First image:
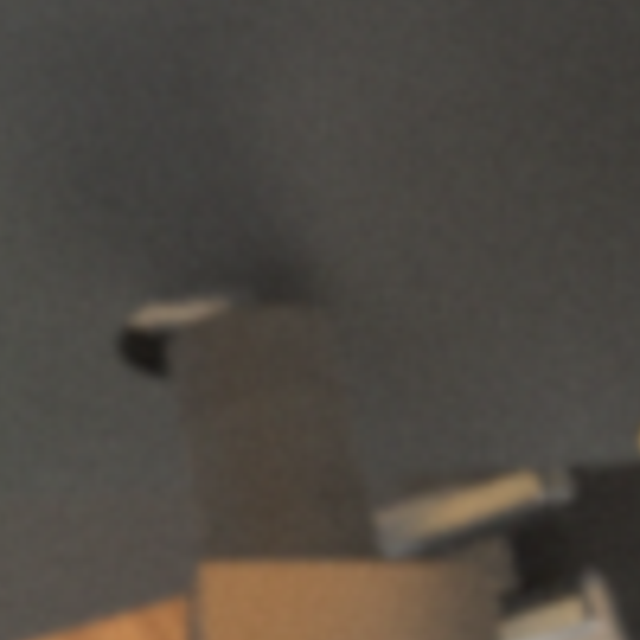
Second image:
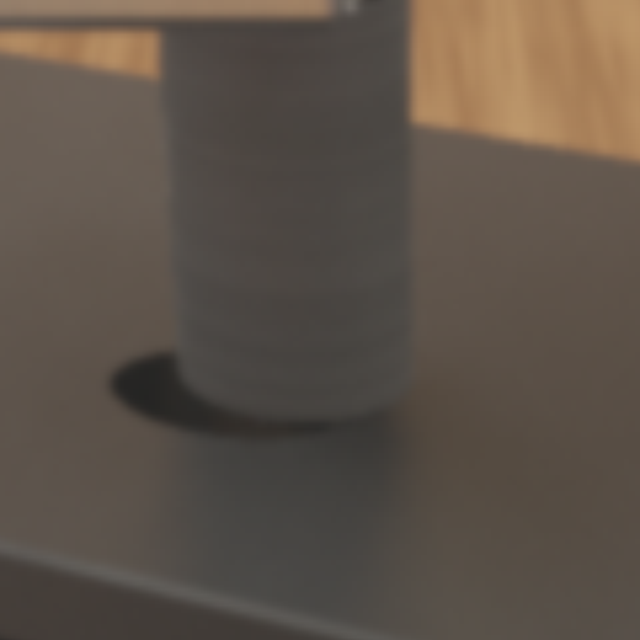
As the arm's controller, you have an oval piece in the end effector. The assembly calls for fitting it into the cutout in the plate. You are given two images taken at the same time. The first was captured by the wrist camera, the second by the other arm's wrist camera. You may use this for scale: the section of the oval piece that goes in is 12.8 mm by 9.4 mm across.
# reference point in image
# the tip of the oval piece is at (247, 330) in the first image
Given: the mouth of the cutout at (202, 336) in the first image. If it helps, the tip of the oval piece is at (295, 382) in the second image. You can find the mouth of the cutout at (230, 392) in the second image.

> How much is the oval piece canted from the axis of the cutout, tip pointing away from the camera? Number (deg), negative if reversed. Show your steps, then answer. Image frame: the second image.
Tip at (295, 382)
10 mm back along its center line: (289, 214)
If it were straight, that would be at (300, 202)
The difference has a component of 10.1 px toward the camera
At about 7.63 px/mm, that's 10.1 / 7.63 = 1.3 mm
Its back end leans asin(1.3 / 10) = 7° that way, so its tip points away from the camera
So: 7

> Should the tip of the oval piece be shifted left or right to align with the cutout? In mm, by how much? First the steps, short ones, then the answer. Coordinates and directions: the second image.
Tip at (295, 382), cutout at (230, 392)
Gap along the axis ≈ 0.7 mm
Pushed straight in, it lands at (294, 395)
Its miss has a component of 64.4 px right
Scale that way ≈ 18.85 px/mm
Offset = 64.4 / 18.85 = 3.4 mm
So: Left, 3.4 mm

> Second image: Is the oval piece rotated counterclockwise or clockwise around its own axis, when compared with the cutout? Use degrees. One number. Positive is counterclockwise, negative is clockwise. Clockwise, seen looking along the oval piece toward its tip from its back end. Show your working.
Across its tip, its midline runs from (197, 366) to (395, 399)
Matched to the cutout, that would run from (201, 362) to (391, 403)
So it's rolled about 5° counterclockwise
So: 5

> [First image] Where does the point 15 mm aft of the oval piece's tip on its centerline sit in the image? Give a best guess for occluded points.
(283, 503)

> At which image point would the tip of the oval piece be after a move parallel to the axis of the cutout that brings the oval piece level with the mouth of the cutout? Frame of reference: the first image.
(245, 323)
